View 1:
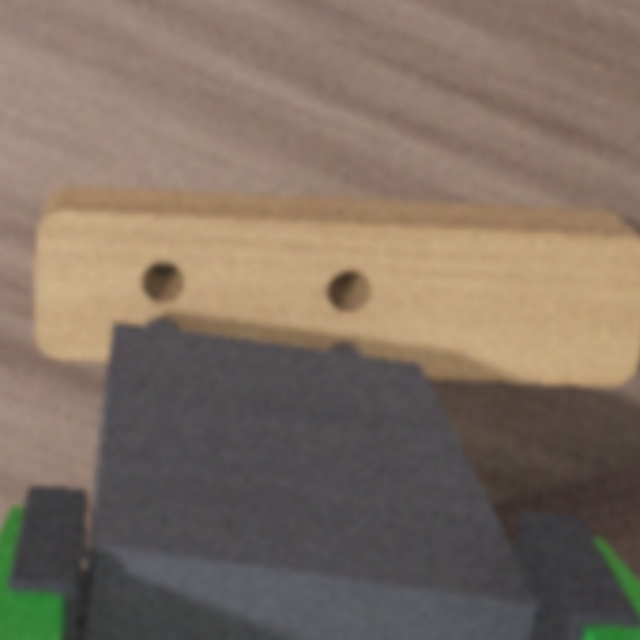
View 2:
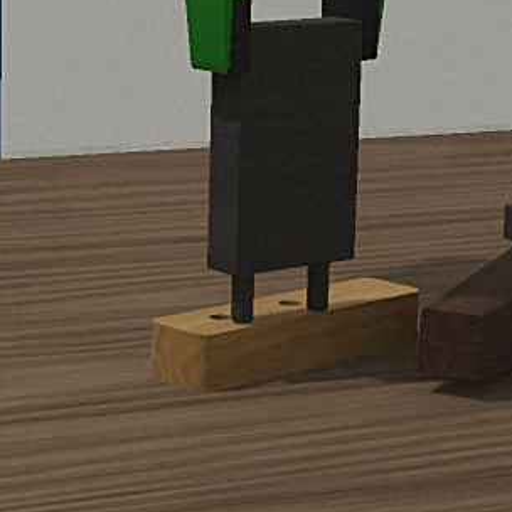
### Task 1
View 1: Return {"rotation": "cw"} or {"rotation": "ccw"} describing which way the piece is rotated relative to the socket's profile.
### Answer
{"rotation": "cw"}
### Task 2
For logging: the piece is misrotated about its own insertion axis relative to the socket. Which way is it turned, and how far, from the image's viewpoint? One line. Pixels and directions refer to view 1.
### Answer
clockwise 5 degrees
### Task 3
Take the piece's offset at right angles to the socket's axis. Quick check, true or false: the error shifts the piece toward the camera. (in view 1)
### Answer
False
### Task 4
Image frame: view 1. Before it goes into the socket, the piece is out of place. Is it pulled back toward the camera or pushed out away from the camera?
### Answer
Pushed out
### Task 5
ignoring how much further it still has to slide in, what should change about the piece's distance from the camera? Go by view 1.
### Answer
make it closer
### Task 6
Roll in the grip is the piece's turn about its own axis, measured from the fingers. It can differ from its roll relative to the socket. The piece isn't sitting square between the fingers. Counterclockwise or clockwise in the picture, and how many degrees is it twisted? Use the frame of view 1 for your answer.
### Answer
Clockwise, 5°
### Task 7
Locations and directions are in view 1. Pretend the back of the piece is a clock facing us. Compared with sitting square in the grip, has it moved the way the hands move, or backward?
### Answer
It has moved the way the hands move, 5°.
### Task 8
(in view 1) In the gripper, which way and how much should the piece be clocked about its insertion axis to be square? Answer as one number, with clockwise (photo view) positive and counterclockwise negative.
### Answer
-5°
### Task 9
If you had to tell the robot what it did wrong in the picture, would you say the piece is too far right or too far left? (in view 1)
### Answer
I'd say it's too far left.
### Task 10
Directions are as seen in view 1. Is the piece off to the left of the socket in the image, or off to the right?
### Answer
It's off to the left.
